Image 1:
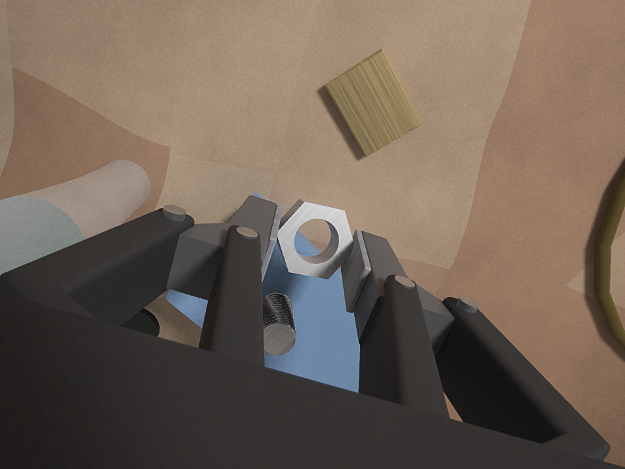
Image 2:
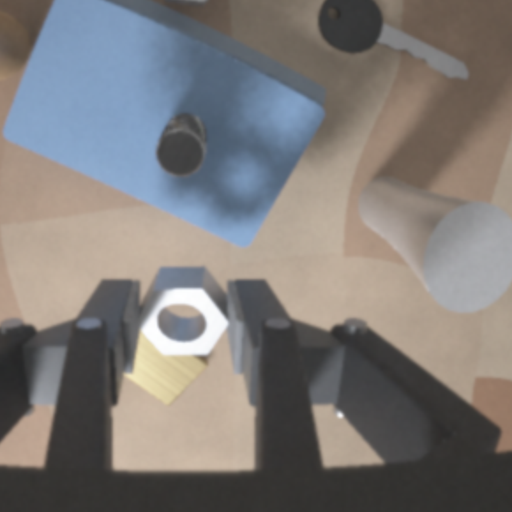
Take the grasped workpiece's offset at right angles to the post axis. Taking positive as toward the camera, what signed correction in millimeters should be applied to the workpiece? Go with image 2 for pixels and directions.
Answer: +35.4 mm
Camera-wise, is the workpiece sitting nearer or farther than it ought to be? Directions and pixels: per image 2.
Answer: farther
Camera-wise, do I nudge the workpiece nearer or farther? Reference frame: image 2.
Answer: nearer
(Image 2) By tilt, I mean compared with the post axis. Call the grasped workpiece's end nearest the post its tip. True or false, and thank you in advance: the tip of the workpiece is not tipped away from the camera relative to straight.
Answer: True
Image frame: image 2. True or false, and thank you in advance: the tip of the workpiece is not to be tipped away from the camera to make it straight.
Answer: False
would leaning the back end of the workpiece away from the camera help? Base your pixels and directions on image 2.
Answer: no
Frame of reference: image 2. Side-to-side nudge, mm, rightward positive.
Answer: -6.6 mm
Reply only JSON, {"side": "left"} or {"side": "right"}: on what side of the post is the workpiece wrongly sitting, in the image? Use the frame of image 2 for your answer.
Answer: {"side": "right"}
